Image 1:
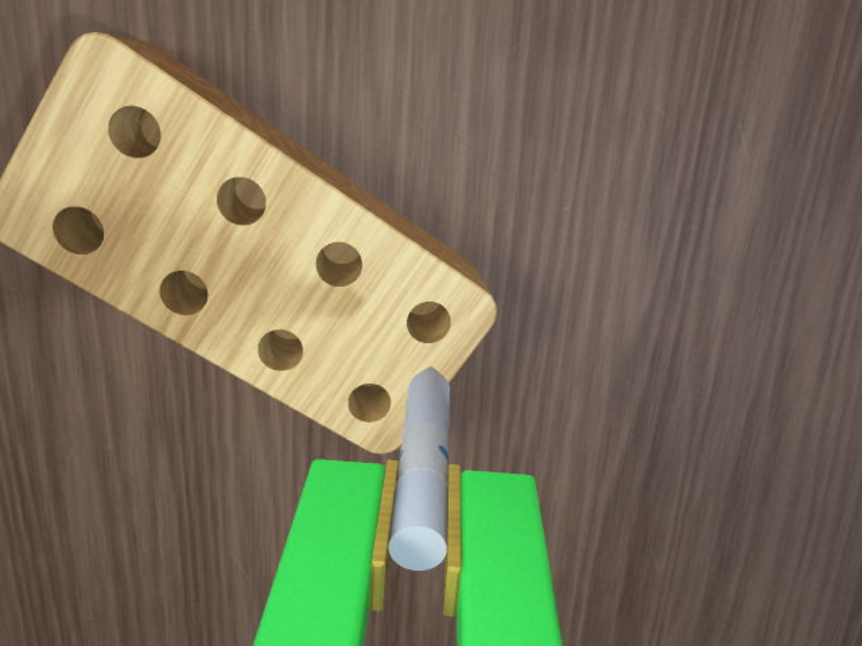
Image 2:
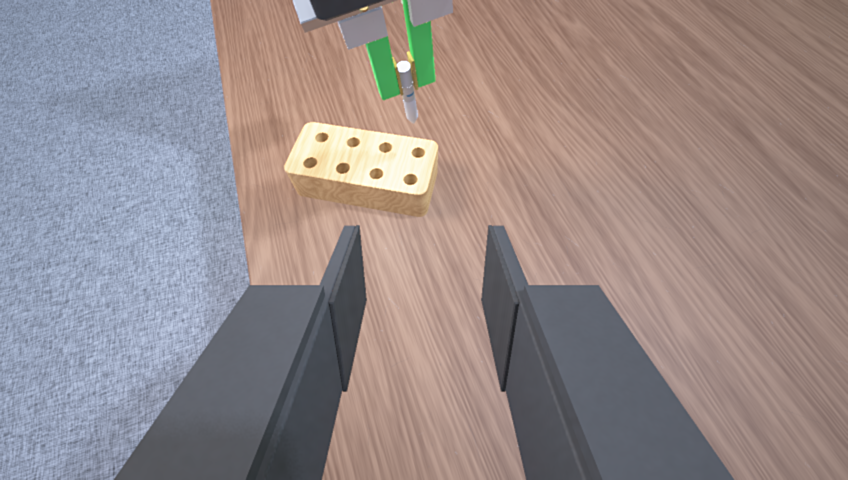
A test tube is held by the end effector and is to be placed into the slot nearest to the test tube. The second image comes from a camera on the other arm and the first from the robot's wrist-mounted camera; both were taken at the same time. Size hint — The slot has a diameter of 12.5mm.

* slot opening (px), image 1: (428, 322)
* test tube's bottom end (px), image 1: (430, 371)
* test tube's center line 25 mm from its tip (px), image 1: (426, 432)
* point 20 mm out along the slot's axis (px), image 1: (435, 348)
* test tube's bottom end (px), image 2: (413, 122)
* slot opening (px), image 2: (418, 152)
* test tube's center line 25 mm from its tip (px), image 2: (409, 100)
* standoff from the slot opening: 35.5 mm
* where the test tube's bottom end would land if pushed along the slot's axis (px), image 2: (415, 153)
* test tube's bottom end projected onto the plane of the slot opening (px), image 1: (419, 320)

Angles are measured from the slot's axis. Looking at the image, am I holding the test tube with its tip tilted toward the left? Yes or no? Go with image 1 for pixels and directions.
No

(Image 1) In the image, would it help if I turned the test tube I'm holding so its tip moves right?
No

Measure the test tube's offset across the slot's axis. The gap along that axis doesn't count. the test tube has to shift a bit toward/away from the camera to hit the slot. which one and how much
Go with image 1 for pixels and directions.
away, 1.2 mm

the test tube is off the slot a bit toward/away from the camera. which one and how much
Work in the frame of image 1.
toward, 1.2 mm

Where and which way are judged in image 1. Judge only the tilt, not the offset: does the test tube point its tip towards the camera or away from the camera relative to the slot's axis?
towards

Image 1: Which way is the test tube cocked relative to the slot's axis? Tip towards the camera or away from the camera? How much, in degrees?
4° towards
